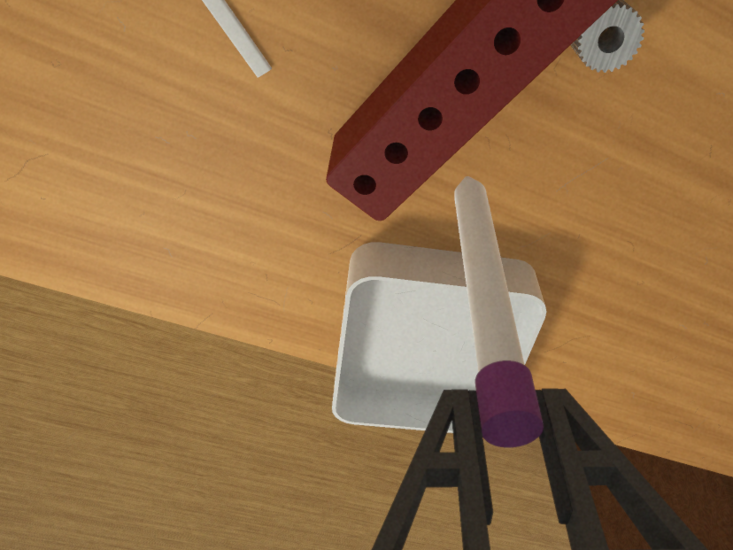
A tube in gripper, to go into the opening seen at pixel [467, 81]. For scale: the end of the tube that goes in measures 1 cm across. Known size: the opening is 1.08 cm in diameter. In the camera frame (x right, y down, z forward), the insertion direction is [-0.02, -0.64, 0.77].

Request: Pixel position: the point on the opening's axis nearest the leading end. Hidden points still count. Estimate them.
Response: x=489, y=165
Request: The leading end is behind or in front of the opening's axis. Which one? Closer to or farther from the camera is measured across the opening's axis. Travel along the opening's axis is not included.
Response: Behind
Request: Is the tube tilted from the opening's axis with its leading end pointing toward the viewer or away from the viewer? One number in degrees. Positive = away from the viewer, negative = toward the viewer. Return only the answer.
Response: 0
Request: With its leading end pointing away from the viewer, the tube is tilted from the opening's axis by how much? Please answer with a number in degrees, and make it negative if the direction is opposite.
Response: 0
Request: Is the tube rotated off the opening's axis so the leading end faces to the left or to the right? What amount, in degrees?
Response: 0°
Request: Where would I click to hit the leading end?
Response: x=467, y=179
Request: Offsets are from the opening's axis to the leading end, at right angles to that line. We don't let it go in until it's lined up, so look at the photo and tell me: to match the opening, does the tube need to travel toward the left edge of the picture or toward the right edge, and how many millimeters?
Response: Toward the right edge, 7.7 mm
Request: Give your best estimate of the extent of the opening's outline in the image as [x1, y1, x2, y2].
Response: [454, 69, 479, 94]
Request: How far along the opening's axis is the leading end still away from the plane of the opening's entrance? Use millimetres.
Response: 73.8 mm
